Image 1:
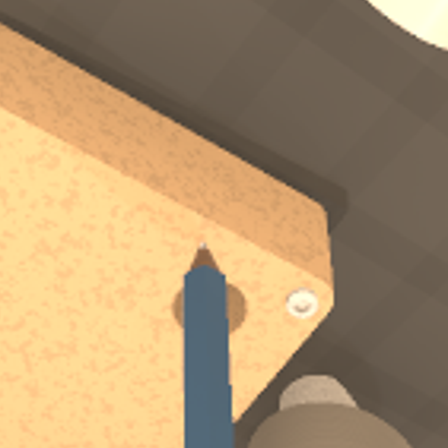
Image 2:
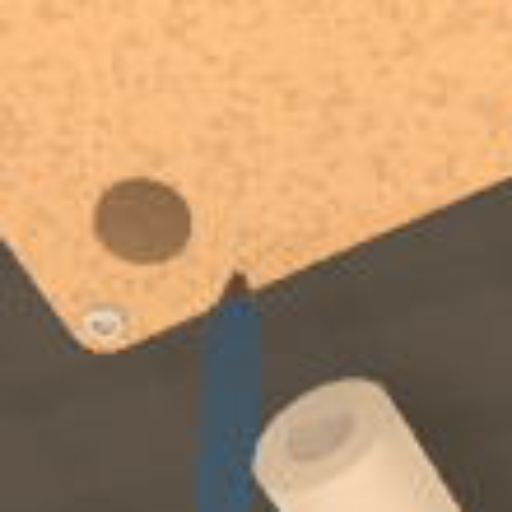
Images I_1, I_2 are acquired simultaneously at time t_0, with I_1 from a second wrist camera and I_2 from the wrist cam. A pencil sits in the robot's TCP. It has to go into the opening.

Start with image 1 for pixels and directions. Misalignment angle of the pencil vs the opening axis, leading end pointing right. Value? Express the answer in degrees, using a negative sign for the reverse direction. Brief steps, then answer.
Leading end at (203, 243)
30 mm back along its center line: (206, 350)
If it were straight, that would be at (198, 349)
The difference has a component of 7.2 px right
At about 6.49 px/mm, that's 7.2 / 6.49 = 1.1 mm
Its tail end leans asin(1.1 / 30) = 2° that way, so its leading end points left
Answer: -2
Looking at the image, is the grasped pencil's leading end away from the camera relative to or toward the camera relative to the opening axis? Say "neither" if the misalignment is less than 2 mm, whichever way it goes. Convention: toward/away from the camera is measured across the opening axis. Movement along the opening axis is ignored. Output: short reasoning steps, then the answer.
Image 1: leading end at (203, 243), opening at (210, 310)
Image 2: leading end at (239, 266), opening at (142, 224)
Let g be the gap along the axis, d the offset away from image 1's camera, and s the offset to the right in image 1
s ≈ -1.6 mm
In image 1 it looks -11.6 mm out along the axis: 0.59 g + 0.81 d + 0.01 s = -11.6
In image 2 it looks 3.7 mm out along the axis: 0.52 g - 0.34 d + 0.79 s = 3.7
Solving: g = 0.1 mm, d = -14.4 mm
Answer: Toward
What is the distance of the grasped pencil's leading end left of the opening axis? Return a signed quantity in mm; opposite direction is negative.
+1.6
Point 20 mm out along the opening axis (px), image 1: (207, 380)
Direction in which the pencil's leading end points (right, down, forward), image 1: [-0.03, -0.68, 0.73]
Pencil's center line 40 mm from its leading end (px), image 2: (225, 458)
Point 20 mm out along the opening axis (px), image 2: (132, 308)
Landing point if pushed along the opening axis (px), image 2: (239, 265)
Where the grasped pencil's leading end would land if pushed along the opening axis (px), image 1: (203, 242)
